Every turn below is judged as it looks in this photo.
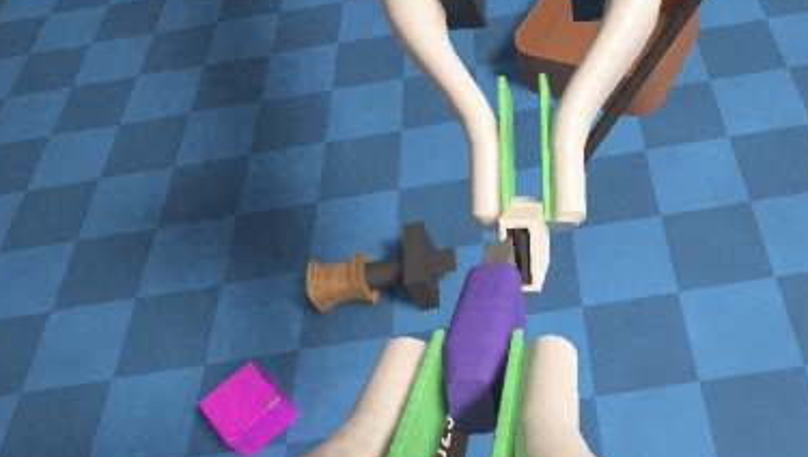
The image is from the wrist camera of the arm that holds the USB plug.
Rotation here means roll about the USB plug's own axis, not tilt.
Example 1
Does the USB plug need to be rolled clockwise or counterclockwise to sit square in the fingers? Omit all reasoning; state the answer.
Clockwise
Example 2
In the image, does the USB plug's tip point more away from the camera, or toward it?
Away
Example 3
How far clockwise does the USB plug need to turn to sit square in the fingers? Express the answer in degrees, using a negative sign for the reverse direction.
4
